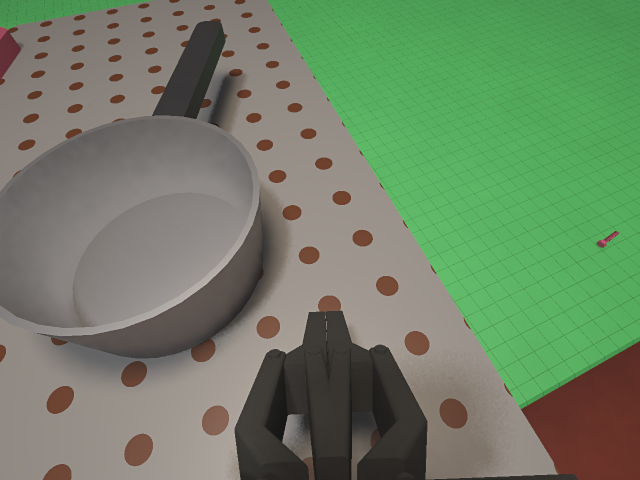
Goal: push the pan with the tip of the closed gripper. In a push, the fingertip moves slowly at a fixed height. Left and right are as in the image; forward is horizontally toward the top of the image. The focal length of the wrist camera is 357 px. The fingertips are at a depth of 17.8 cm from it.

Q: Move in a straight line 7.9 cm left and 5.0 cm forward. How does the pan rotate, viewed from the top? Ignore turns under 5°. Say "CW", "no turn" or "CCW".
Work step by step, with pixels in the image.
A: The push goes from (326, 331) to (189, 249).
In the image, it goes mostly left.
The center of mass is at (158, 232). Projected to the push's height, it's at (151, 222).
The push's line passes through the center of mass.
Pushing left, through the center of mass, slides it with almost no turn.
Answer: no turn

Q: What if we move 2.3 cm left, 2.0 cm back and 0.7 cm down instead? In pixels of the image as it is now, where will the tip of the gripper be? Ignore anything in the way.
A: (280, 377)

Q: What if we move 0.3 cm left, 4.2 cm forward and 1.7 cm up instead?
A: (319, 243)
